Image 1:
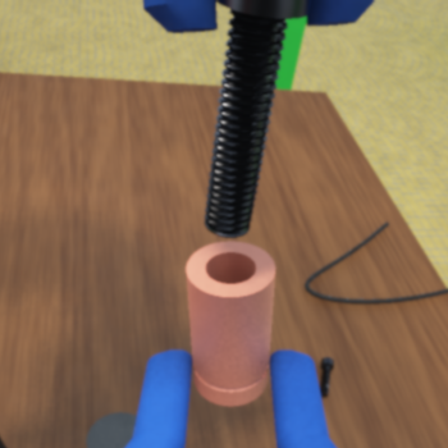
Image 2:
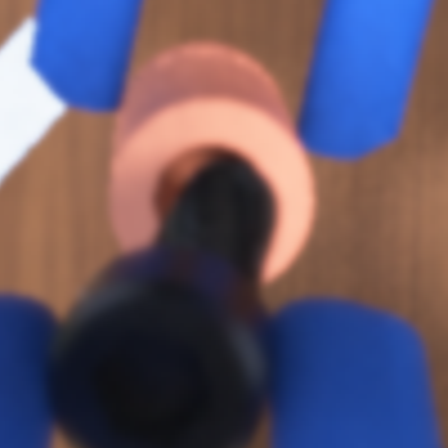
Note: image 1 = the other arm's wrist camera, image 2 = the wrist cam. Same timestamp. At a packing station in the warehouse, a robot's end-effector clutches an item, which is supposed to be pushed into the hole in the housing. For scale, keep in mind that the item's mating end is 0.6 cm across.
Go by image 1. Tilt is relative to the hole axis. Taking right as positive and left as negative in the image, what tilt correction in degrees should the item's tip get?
8°
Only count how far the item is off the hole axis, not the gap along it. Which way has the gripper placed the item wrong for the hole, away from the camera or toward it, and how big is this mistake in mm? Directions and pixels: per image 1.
Toward the camera, 1.5 mm.
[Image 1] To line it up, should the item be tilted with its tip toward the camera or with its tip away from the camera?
Tilt it 2° with its tip away from the camera.
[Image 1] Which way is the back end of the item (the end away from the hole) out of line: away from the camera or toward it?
Away from the camera
